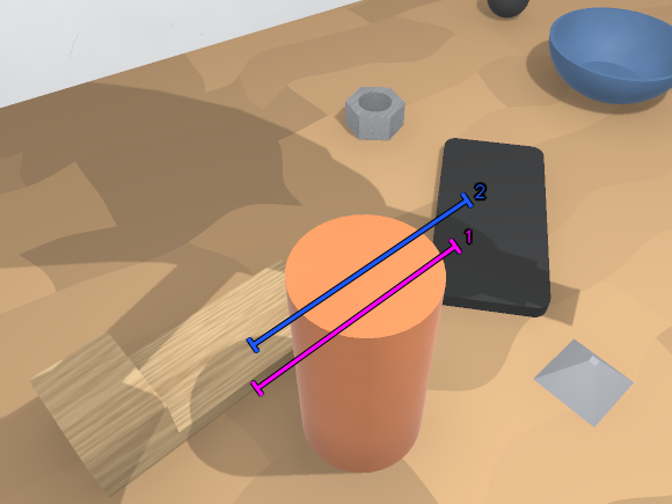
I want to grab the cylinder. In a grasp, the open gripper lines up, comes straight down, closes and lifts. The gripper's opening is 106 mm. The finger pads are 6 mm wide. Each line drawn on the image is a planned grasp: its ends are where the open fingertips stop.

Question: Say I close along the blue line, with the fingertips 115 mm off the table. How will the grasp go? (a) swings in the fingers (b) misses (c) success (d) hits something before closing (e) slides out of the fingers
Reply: b
